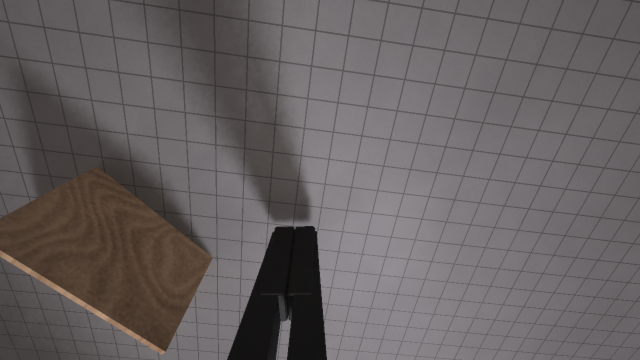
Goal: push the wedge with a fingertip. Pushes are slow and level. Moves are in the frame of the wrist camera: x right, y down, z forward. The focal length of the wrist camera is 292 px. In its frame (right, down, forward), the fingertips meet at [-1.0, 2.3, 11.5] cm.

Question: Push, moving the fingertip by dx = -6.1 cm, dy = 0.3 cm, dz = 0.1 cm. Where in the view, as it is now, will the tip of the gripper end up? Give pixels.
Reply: [142, 244]

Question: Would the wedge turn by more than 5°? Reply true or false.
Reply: true

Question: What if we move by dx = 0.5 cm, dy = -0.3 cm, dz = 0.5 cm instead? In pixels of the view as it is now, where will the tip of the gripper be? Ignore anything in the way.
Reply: [308, 226]
